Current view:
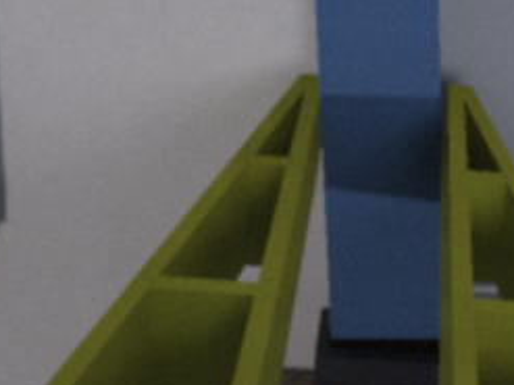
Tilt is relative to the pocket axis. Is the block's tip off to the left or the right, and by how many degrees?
The right, 5°
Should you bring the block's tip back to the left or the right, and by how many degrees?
The left, 5°
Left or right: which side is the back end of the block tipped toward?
Left
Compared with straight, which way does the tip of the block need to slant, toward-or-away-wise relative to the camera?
Away from the camera
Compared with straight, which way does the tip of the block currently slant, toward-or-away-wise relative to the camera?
Toward the camera
